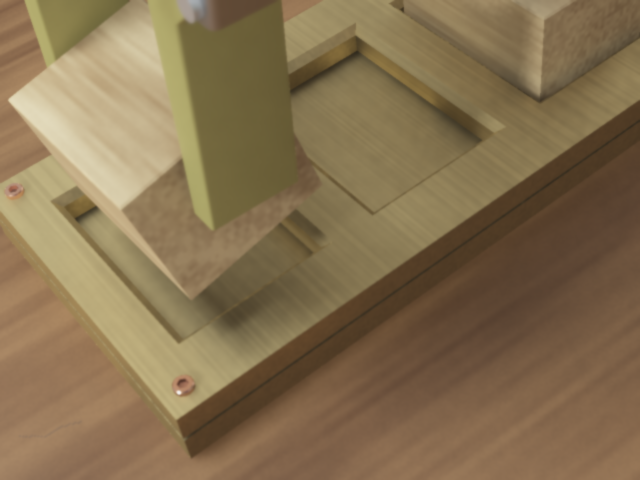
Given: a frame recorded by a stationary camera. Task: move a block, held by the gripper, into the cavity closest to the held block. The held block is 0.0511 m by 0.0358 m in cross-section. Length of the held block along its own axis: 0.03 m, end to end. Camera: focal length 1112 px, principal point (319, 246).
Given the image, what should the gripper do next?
Tilt the block's upper end 14° right, pivoting on its lower end. Shift the block 3.8 mm left and 5.5 mm away from the camera. Then push it straight in.
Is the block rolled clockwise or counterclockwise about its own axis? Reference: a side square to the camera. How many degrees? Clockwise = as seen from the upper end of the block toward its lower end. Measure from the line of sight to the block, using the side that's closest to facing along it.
10° counterclockwise
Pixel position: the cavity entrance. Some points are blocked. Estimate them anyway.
(186, 220)
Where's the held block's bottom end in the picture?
(194, 187)
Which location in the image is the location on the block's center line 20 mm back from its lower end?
(152, 126)
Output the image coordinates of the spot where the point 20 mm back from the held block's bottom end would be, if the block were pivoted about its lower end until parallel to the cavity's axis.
(176, 120)
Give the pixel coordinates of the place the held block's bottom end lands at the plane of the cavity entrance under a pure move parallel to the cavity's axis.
(207, 232)
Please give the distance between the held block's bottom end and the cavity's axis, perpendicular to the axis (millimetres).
6.7
